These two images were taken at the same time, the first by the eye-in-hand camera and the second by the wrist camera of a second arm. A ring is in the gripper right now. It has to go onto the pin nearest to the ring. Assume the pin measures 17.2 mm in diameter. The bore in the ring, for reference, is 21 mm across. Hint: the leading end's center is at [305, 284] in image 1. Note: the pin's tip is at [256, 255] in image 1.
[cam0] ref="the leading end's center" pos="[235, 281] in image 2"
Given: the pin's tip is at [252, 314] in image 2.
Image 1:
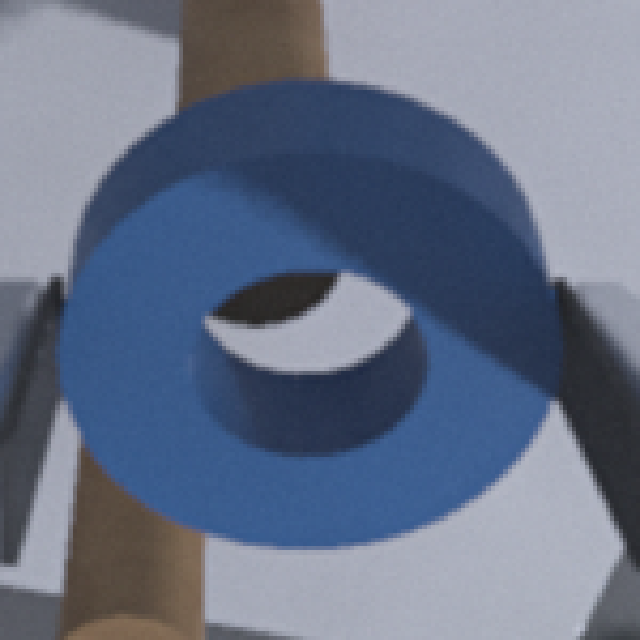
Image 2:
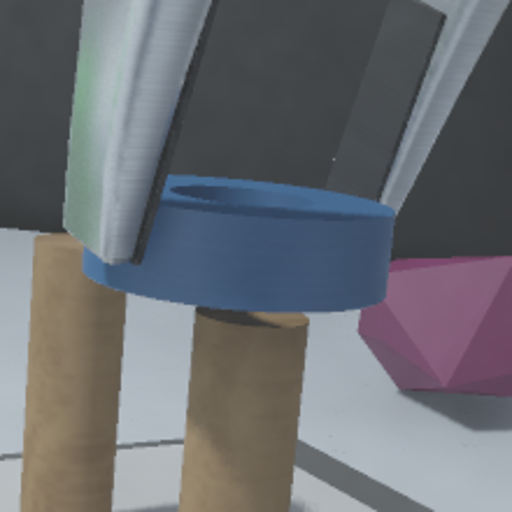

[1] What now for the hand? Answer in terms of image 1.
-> Shift the ring 4.6 mm to the left. Then guide it straight on.
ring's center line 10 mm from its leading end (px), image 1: [308, 349]
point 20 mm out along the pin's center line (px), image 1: [257, 383]
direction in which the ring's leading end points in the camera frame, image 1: [0.02, -0.56, 0.83]
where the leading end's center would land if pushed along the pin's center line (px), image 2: [232, 317]
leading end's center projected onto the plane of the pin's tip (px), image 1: [303, 252]
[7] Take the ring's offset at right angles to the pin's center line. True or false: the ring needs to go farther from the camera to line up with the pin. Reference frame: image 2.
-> True
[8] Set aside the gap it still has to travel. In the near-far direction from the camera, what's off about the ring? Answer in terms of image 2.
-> It's too near the camera.
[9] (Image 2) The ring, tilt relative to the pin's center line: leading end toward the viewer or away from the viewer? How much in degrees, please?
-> 0.6° toward
